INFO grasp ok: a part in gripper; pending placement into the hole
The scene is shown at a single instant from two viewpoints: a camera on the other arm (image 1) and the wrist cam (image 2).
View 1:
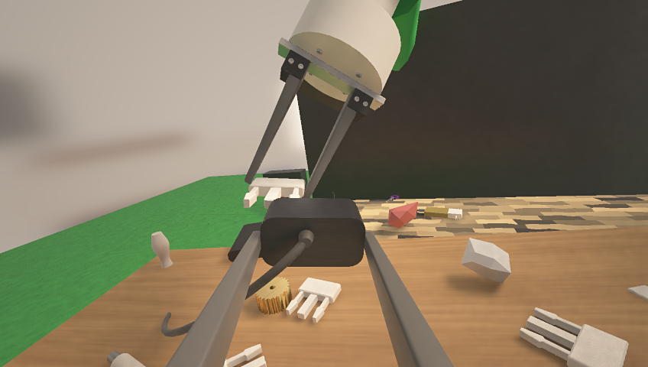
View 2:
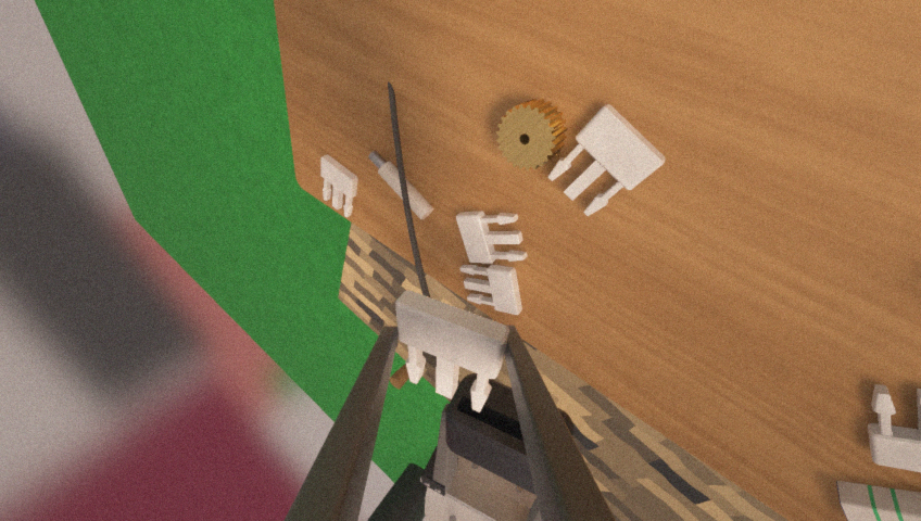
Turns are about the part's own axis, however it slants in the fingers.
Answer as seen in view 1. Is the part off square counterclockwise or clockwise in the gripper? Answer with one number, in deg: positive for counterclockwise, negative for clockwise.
+25
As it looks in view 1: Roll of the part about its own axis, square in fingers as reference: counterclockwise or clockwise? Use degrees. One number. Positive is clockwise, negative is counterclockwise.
-25
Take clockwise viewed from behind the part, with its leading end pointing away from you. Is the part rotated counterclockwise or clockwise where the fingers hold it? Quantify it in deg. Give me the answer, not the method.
Clockwise, 25°
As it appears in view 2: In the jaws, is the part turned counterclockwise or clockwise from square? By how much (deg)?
Clockwise, 25°
